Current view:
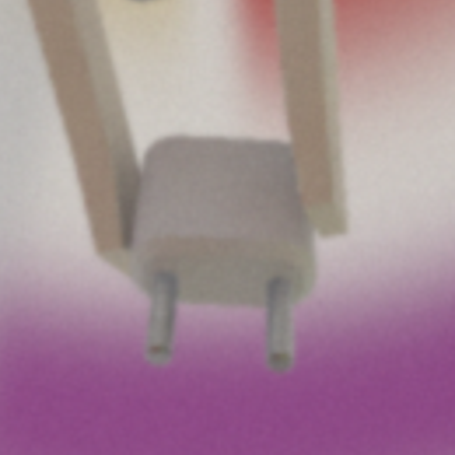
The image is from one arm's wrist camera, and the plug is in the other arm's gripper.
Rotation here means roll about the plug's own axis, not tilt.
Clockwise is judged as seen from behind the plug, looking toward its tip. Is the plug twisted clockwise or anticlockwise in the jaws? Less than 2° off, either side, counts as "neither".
Anticlockwise
